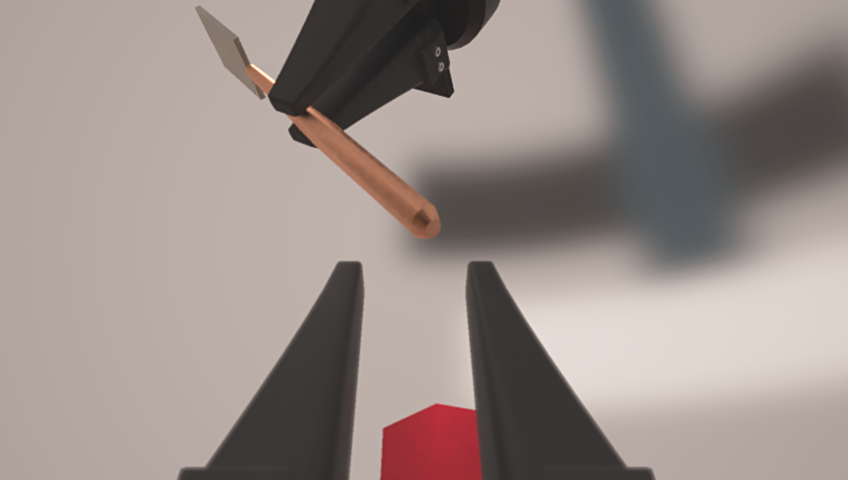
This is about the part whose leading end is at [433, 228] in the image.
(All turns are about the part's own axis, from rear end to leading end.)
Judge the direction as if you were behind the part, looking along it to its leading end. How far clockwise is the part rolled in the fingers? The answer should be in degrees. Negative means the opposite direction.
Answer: -6
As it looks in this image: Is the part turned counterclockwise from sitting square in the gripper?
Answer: no
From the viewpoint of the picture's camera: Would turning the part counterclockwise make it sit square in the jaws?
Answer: yes
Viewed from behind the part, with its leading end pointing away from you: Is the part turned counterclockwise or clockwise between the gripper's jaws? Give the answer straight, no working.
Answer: counterclockwise
